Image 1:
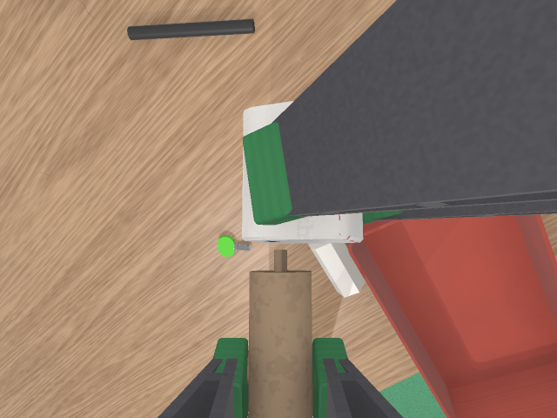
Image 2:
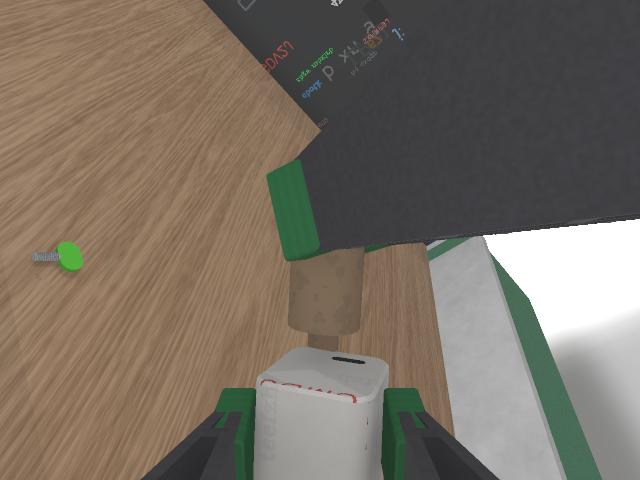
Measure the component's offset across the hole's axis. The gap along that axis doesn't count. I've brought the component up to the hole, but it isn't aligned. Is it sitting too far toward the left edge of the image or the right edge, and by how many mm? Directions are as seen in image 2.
The left edge, 6.4 mm
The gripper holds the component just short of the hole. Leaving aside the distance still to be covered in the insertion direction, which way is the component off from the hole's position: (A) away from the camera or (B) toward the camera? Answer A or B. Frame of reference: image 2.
A
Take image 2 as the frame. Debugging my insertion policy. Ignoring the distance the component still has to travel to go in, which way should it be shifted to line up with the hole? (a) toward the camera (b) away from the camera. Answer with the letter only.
a
